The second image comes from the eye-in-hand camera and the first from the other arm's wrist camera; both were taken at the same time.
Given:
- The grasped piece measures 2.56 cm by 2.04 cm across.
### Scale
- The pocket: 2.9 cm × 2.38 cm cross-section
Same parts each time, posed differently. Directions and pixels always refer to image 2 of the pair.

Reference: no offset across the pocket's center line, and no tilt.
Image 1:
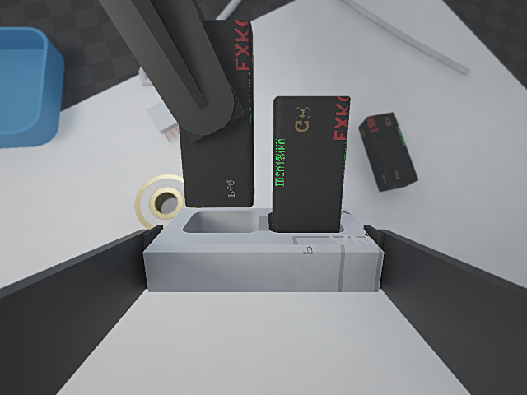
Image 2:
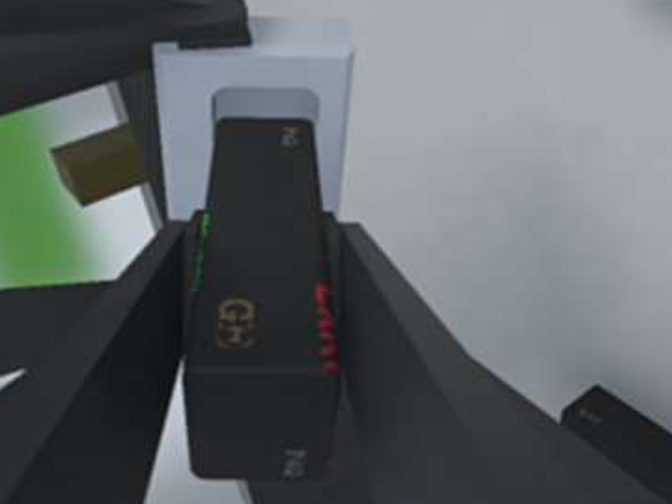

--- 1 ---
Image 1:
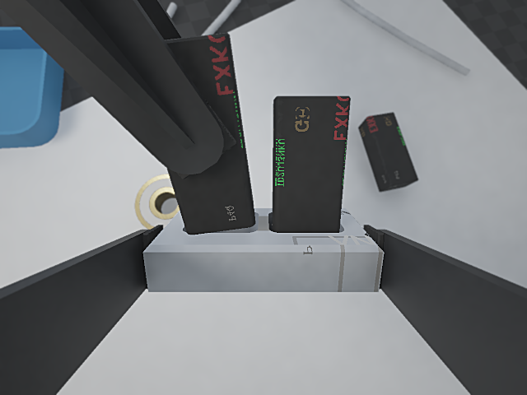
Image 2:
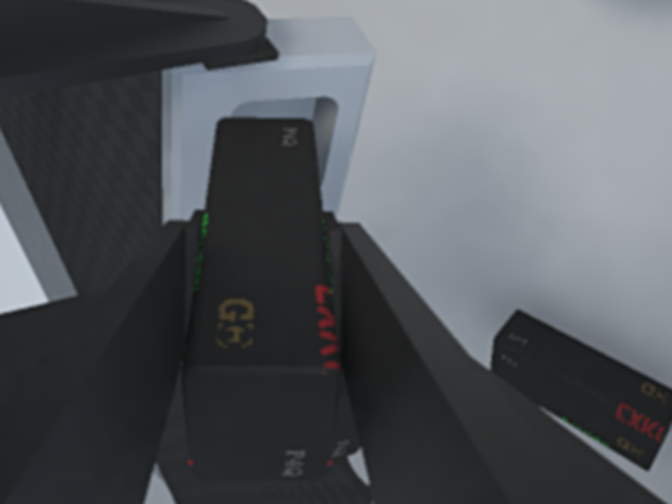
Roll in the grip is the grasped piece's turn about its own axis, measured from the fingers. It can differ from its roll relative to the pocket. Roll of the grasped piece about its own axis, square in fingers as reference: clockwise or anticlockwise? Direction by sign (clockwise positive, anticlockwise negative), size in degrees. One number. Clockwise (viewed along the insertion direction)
0.0

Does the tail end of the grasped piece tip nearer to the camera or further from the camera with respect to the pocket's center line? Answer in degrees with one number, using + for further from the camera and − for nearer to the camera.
-11.1

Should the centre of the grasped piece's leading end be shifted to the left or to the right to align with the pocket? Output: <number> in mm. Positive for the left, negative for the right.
-4
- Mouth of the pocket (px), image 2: (280, 152)
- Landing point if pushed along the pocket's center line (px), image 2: (260, 155)
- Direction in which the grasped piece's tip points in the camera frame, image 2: [-0.01, -0.55, 0.84]
